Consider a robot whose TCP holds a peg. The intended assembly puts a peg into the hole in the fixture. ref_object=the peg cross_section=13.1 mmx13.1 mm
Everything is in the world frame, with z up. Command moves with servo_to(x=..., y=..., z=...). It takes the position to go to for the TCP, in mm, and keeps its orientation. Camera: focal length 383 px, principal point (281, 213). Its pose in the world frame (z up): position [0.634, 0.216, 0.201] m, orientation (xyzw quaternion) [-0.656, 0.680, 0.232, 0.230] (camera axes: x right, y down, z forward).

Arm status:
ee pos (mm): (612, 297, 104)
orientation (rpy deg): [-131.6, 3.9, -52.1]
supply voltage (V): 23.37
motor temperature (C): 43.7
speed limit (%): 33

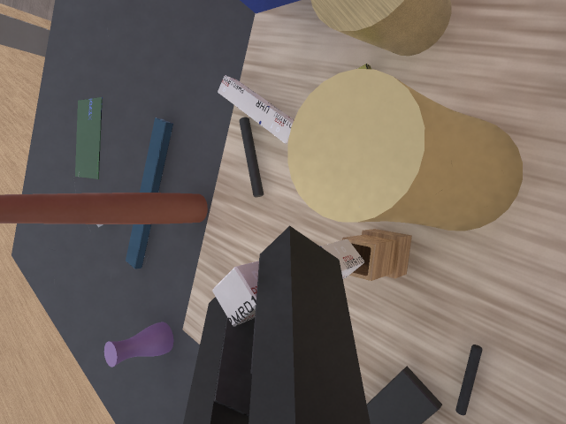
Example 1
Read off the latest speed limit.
33%

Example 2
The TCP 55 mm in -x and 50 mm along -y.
servo_to(x=557, y=247, z=104)
